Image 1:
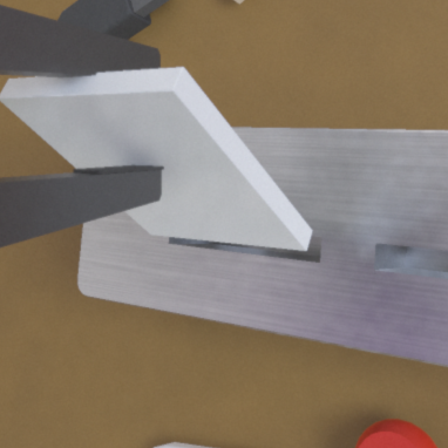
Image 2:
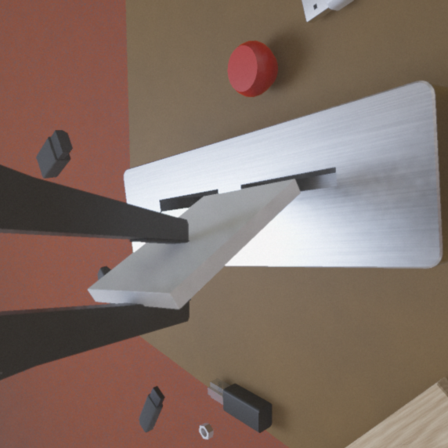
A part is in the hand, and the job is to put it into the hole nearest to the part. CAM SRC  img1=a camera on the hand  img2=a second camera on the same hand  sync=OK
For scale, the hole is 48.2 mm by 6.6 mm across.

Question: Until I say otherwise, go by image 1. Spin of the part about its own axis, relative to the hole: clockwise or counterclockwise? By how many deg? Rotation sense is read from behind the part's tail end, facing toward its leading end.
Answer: 0°
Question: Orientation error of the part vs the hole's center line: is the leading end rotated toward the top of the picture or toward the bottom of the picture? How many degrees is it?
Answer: Down, 27°
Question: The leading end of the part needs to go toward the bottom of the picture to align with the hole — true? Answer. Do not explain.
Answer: Yes
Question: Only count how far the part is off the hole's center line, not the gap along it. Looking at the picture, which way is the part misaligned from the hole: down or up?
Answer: Up
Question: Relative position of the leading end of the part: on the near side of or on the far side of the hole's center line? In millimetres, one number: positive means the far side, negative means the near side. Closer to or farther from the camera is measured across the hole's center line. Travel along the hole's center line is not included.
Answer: -5
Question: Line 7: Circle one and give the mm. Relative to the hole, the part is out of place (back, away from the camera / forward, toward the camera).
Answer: Forward, toward the camera, 5 mm
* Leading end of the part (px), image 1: (226, 233)
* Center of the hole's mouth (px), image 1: (240, 240)
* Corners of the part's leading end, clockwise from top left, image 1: (158, 217), (312, 231), (306, 251), (151, 235)
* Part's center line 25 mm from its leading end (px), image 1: (177, 182)
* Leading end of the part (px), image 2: (248, 194)
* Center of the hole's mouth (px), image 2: (283, 185)
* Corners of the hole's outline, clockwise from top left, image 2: (240, 184), (335, 166), (337, 186), (241, 200)
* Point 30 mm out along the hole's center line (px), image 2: (224, 188)
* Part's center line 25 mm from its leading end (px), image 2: (206, 230)
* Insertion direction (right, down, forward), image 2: [0.76, -0.16, 0.63]
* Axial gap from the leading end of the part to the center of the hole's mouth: 15 mm
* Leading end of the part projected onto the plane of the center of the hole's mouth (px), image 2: (275, 192)
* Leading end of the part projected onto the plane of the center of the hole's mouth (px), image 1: (254, 233)
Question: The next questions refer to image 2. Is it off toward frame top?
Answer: No
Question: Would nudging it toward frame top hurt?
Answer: No
